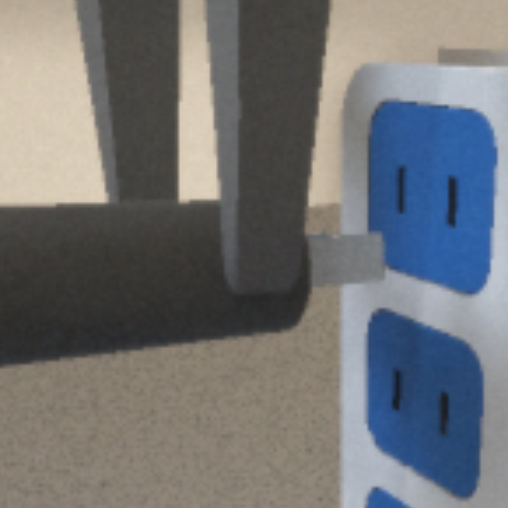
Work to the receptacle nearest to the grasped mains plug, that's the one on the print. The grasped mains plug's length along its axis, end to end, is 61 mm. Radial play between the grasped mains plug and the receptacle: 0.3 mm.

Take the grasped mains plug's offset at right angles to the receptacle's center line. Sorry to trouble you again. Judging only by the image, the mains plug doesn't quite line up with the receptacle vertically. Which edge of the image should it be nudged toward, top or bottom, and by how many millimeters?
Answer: Top, 8 mm
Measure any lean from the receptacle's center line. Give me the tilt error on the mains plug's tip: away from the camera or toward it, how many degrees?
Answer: Away from the camera, 4°
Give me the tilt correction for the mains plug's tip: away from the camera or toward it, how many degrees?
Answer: Toward the camera, 4°
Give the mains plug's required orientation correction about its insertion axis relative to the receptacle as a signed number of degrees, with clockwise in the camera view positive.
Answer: 9°
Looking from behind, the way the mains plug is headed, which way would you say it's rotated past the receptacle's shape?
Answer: Counterclockwise.
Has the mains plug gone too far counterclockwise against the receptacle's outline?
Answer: Yes
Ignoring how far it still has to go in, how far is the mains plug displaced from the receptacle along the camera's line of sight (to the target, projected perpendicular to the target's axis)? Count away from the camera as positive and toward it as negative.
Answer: +2 mm
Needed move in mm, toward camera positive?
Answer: 2 mm
